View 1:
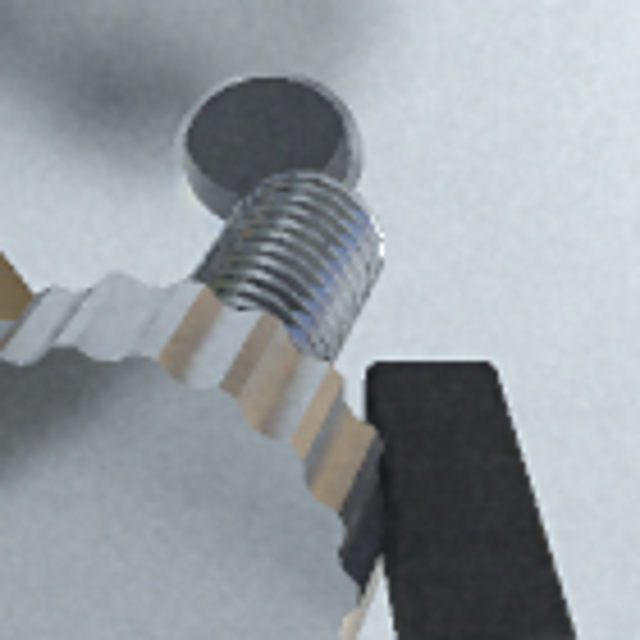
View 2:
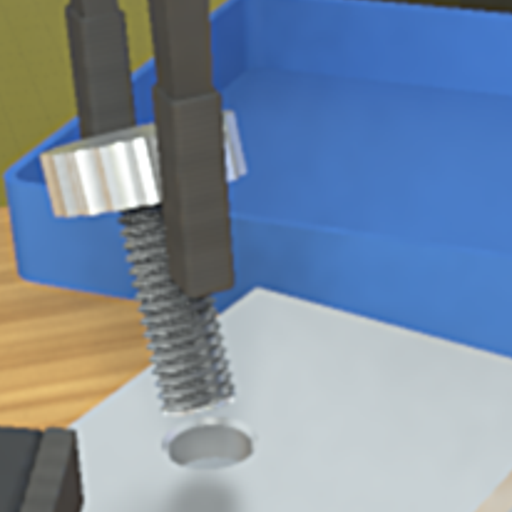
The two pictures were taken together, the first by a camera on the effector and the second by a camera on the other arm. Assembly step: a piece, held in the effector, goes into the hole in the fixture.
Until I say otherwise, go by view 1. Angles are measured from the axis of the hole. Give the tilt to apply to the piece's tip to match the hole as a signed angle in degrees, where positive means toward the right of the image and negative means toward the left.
-20.0°

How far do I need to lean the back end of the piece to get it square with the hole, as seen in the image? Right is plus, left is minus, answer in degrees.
20.0°

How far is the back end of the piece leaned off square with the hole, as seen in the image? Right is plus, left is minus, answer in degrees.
-20.0°

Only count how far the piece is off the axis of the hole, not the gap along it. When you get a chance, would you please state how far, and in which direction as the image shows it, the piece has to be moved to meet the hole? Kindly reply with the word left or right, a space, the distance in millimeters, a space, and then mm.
left 2.4 mm

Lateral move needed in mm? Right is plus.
-2.4 mm

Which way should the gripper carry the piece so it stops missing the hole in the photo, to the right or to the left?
It should carry it to the left.

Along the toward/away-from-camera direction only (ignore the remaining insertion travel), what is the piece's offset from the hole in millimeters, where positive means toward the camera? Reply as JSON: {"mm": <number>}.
{"mm": -2.7}

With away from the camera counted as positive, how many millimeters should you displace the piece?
-2.7 mm

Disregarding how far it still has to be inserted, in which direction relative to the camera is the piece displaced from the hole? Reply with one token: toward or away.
away
